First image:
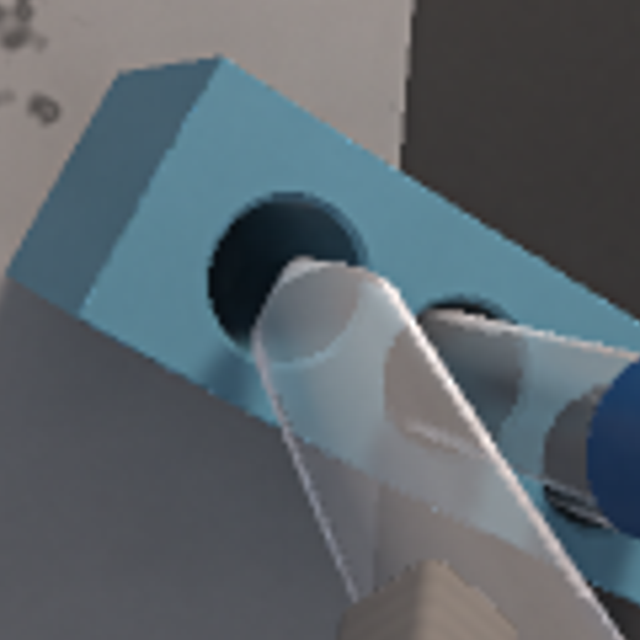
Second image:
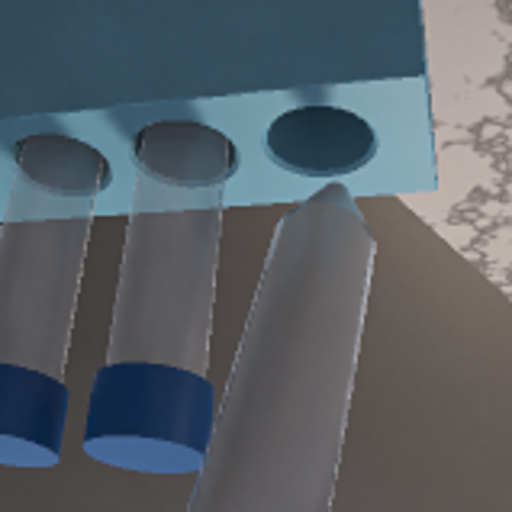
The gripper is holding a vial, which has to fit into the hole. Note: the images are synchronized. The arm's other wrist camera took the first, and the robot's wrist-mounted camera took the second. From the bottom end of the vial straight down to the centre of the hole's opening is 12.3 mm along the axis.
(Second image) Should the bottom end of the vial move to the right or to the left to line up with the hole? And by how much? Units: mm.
3.6 mm left
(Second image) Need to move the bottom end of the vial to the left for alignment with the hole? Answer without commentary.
yes
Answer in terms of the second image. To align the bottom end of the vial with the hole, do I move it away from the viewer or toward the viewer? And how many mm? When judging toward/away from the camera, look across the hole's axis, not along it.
0.3 mm away
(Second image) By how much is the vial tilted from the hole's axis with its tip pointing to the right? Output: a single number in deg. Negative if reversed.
7
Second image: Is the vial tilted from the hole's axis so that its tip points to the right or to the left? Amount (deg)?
7 deg right
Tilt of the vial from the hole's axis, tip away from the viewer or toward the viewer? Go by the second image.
away
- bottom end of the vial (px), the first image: (300, 275)
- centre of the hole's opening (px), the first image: (288, 282)
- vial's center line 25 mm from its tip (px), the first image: (347, 370)
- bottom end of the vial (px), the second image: (336, 191)
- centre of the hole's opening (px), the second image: (319, 143)
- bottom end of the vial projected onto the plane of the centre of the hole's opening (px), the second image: (336, 142)
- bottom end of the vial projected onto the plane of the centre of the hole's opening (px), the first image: (268, 267)
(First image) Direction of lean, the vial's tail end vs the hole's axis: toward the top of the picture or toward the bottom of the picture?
down
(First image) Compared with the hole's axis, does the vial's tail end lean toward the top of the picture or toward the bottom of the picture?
down
